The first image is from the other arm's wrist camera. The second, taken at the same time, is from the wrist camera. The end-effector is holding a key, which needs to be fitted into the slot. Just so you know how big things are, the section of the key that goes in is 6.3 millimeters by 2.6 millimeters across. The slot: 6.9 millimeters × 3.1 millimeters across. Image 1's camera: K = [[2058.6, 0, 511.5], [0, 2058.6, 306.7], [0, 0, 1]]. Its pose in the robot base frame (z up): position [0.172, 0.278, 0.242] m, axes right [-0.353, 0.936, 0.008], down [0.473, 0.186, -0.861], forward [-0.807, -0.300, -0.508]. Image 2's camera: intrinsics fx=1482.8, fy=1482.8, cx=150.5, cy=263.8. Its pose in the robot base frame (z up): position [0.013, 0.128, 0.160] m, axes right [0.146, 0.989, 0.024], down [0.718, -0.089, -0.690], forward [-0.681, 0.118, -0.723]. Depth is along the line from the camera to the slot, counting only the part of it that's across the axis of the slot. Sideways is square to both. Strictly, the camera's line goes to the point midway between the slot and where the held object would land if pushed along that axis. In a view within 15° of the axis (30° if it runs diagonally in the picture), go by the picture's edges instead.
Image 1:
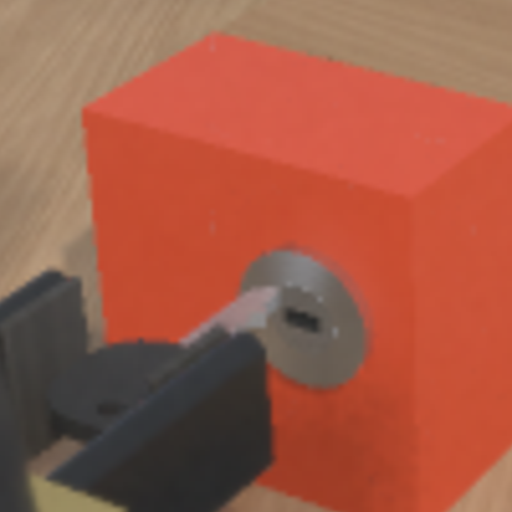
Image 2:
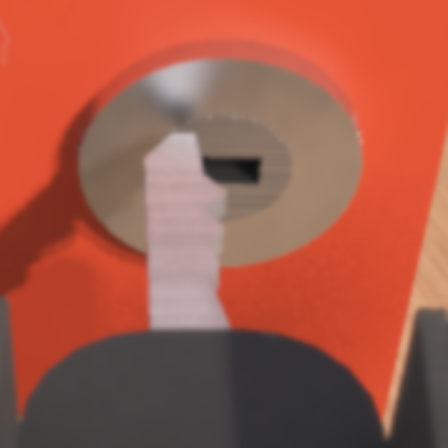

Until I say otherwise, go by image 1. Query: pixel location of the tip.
(274, 295)

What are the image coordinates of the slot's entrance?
(301, 320)

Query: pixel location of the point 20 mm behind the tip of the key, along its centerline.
(200, 351)

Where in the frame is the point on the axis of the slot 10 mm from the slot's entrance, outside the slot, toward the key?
(265, 349)

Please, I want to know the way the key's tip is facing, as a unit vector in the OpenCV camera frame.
[0.46, -0.42, 0.78]

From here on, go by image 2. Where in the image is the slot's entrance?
(220, 170)

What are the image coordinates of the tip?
(182, 145)

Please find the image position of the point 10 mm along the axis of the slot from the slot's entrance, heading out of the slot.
(224, 254)

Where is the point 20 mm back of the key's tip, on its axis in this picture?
(193, 323)

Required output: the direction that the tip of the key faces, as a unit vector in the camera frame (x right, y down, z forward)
[-0.03, -0.71, 0.71]

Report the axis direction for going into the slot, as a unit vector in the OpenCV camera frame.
[0.00, -0.72, 0.69]

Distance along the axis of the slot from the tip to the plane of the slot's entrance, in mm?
2.1 mm

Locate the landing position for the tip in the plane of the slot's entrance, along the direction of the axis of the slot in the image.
(181, 128)

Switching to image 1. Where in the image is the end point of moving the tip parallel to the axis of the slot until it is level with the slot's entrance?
(282, 289)

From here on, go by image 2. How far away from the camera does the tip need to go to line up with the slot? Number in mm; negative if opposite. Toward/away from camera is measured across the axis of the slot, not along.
4.8

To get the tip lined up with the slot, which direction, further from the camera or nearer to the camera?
further

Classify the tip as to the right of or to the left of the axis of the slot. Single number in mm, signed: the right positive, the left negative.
-3.1

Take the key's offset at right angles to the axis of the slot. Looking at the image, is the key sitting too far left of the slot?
Yes

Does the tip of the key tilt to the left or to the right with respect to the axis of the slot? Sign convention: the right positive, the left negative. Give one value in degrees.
-1.6

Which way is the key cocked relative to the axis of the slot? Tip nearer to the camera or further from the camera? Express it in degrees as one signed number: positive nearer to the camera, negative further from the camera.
-1.3
